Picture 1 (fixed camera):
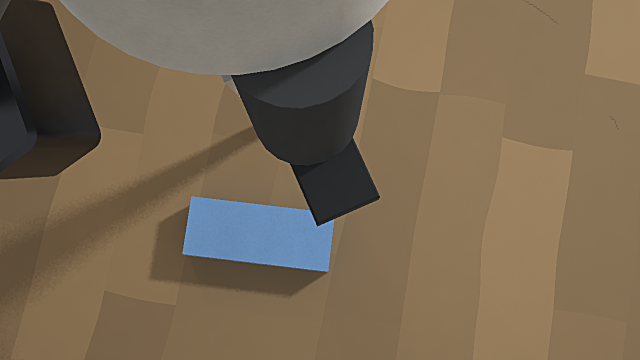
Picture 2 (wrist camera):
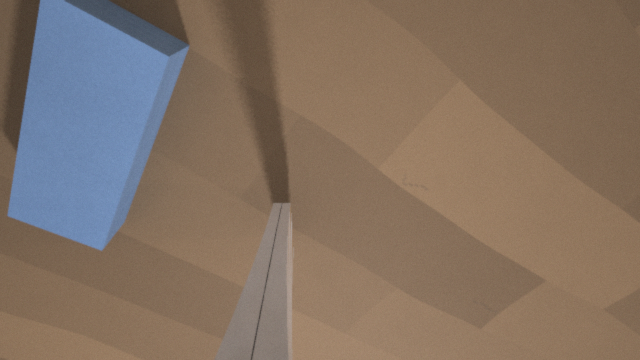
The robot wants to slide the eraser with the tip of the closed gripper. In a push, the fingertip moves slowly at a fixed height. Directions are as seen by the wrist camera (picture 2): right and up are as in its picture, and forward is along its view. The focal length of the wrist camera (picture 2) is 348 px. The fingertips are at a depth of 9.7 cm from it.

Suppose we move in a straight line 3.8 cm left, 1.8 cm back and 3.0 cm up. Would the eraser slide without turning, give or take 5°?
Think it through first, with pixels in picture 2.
The push goes from (284, 225) to (109, 102).
In picture 2, it goes mostly left.
The center of mass is at (93, 135). Projected to the push's height, it's at (96, 132).
The push's line passes above the center of mass.
Pushing left, above the center of mass, turns it counterclockwise.
Answer: No
